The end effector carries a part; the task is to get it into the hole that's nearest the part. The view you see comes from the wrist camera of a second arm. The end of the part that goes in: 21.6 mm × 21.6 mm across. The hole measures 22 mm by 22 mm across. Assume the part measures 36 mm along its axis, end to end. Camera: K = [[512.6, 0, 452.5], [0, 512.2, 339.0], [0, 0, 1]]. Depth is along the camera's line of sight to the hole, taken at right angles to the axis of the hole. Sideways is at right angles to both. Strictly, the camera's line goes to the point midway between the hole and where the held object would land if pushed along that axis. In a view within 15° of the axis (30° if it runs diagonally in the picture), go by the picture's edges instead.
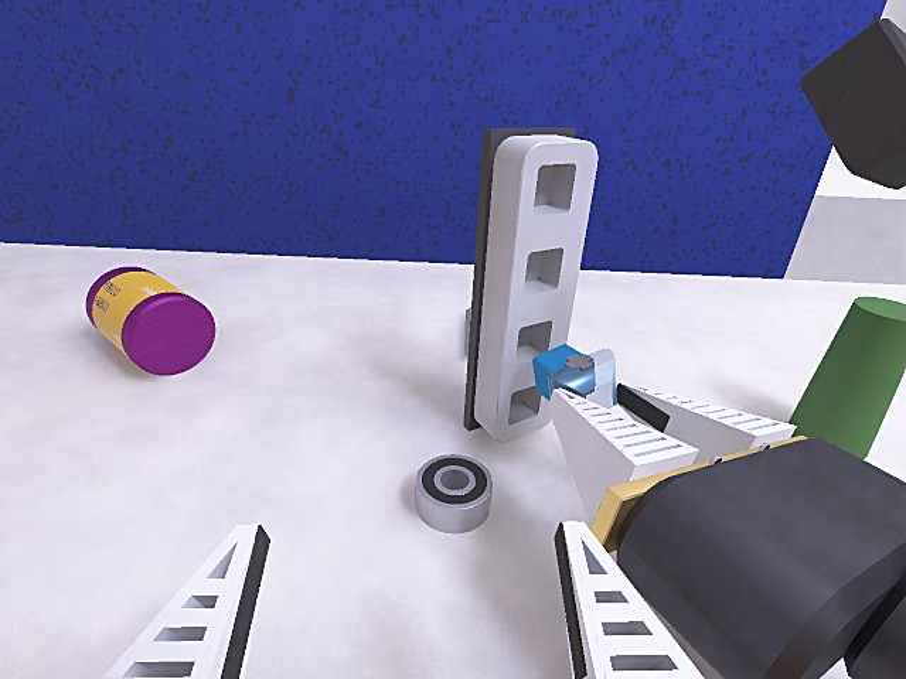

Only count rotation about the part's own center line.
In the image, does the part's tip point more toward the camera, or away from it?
Away

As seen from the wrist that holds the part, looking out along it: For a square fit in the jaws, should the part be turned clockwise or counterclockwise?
Clockwise

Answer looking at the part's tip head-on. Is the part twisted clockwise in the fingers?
Yes

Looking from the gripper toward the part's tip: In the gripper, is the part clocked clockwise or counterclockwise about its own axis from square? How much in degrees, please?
Counterclockwise, 24 deg
